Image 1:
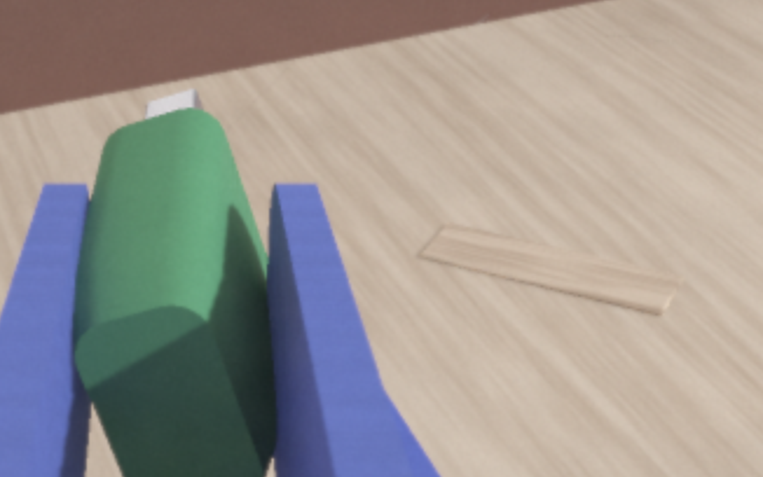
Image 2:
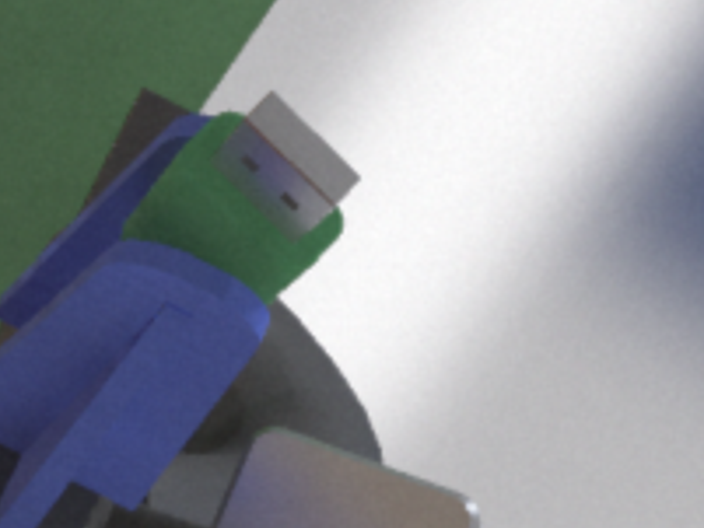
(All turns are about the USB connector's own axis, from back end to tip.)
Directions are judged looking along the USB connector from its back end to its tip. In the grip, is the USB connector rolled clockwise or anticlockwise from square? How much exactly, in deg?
Anticlockwise, 18.5 deg
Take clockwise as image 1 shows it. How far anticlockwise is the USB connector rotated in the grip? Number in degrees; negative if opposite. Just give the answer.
18.5
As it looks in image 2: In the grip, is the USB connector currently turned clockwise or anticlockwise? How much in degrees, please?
Clockwise, 18.5 deg
